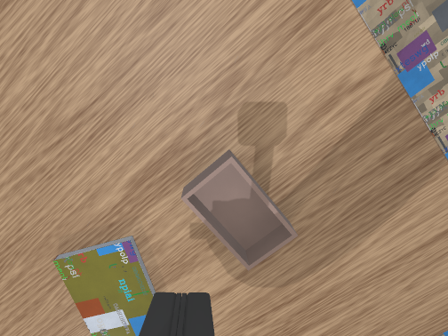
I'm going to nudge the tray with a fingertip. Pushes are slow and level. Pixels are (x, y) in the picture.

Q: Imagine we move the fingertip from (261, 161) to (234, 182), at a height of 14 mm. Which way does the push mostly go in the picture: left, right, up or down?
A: left

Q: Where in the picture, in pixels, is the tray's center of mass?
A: (238, 209)

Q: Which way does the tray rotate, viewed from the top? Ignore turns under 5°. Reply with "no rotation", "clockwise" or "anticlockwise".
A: anticlockwise
